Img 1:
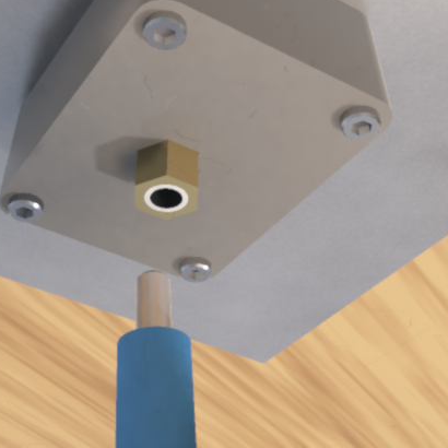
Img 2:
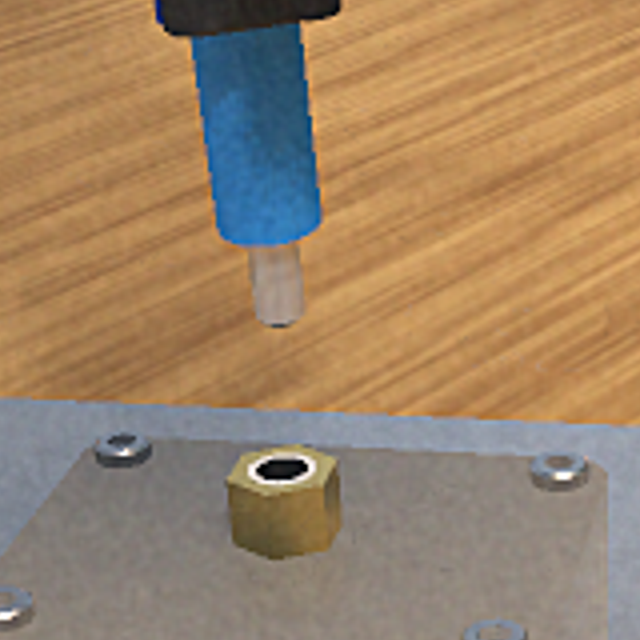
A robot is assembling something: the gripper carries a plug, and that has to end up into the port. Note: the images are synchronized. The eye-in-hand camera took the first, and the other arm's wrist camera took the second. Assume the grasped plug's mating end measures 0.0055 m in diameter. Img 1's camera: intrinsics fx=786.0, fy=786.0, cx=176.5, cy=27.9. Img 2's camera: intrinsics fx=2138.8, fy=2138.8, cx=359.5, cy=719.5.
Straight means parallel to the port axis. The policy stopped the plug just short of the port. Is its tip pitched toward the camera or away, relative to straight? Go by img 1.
Its tip is pitched toward the camera.
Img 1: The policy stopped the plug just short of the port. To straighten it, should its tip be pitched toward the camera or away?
Its tip should be pitched away from the camera.
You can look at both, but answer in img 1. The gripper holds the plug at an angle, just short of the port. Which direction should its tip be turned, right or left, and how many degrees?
Right, 4 degrees
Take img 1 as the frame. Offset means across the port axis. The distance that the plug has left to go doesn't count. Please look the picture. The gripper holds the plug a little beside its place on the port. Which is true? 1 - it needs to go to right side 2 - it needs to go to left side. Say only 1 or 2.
1
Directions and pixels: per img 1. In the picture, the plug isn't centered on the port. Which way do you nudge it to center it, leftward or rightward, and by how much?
Rightward, 1.6 mm
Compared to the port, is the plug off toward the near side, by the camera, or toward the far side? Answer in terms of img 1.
Toward the near side, 1.8 mm.
